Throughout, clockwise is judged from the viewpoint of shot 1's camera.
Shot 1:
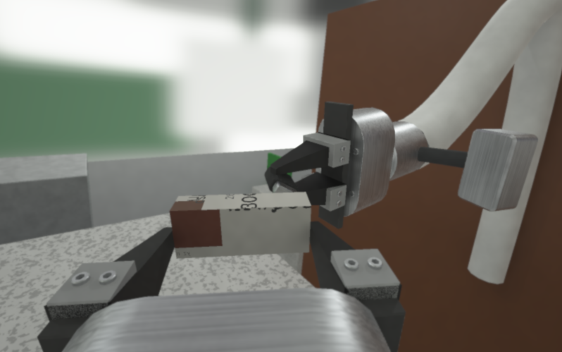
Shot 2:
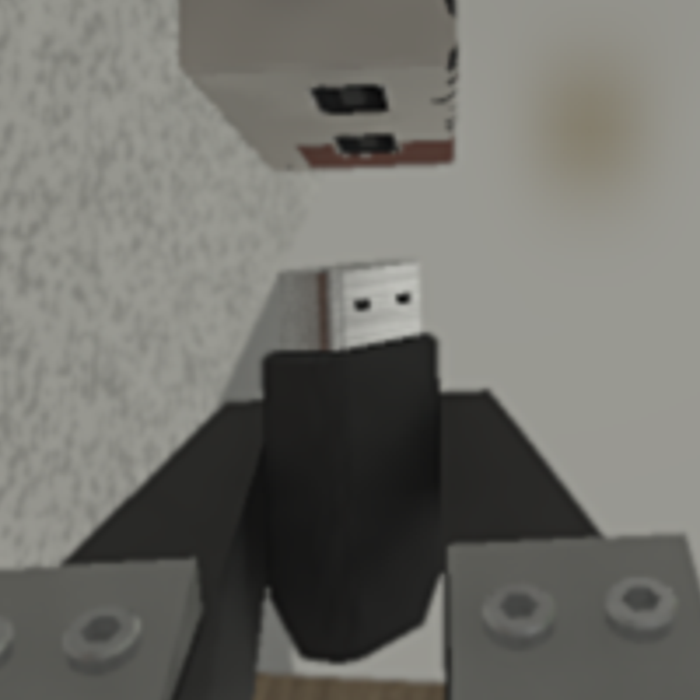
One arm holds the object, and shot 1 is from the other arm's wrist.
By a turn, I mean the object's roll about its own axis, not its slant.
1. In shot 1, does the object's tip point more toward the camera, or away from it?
toward
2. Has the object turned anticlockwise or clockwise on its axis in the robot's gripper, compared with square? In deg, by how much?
32° clockwise
